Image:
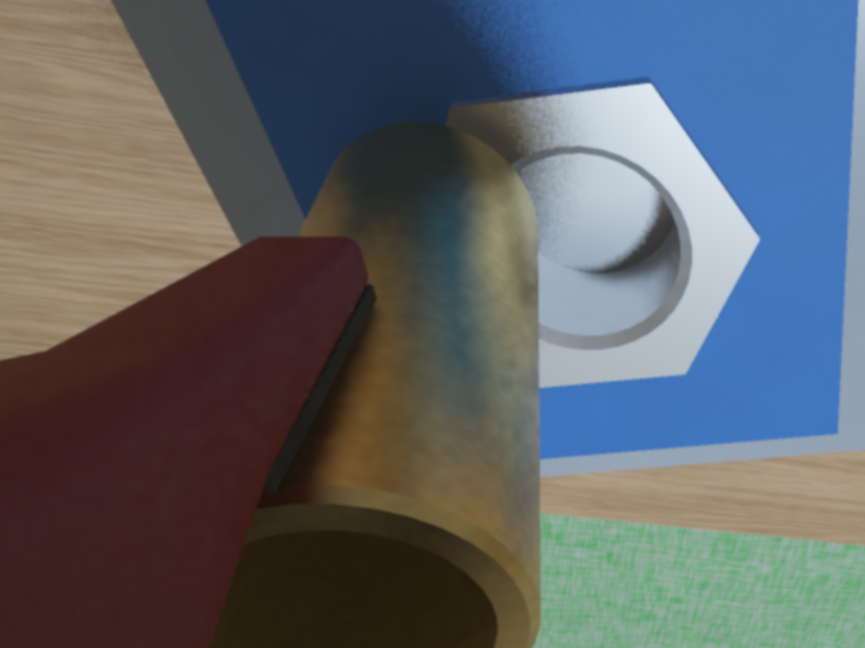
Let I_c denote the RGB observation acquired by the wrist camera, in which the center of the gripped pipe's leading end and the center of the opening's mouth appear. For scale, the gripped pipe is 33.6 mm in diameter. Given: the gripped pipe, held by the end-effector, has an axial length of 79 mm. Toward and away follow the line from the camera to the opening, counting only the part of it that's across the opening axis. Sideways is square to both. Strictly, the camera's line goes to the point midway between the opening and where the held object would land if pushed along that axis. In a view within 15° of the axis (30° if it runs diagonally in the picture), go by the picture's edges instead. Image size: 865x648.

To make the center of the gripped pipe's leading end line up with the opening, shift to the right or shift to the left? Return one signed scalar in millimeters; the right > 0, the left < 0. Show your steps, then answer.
Tip at (433, 229), opening at (582, 258)
Gap along the axis ≈ 6.2 mm
Pushed straight in, it lands at (441, 212)
Its miss has a component of 148.2 px to the left
Scale that way ≈ 6.08 px/mm
Offset = 148.2 / 6.08 = 24.4 mm
So: 24.4
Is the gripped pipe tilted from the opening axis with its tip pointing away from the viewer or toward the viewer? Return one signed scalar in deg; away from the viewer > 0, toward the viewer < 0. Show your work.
Tip at (433, 229)
50 mm back along its center line: (392, 424)
If it were straight, that would be at (337, 427)
The difference has a component of 16.3 px toward the viewer
At about 6.29 px/mm, that's 16.3 / 6.29 = 2.6 mm
Its back end leans asin(2.6 / 50) = 3° that way, so its tip points away from the viewer
So: 3
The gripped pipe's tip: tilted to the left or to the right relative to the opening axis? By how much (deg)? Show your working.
Tip at (433, 229)
50 mm back along its center line: (392, 424)
If it were straight, that would be at (337, 427)
The difference has a component of 53.0 px to the right
At about 9.31 px/mm, that's 53.0 / 9.31 = 5.7 mm
Its back end leans asin(5.7 / 50) = 7° that way, so its tip points to the left
So: 7° left
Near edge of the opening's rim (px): (617, 167)
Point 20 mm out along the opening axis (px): (572, 319)
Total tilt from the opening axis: 7°
